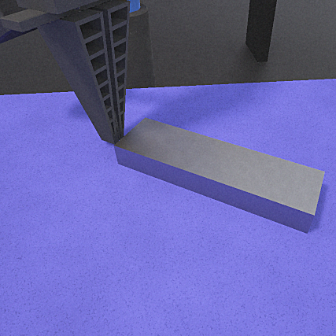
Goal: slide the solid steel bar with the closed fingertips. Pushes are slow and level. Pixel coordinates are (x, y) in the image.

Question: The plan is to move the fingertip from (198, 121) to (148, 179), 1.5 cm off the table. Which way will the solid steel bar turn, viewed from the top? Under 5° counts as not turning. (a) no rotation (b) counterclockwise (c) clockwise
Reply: b
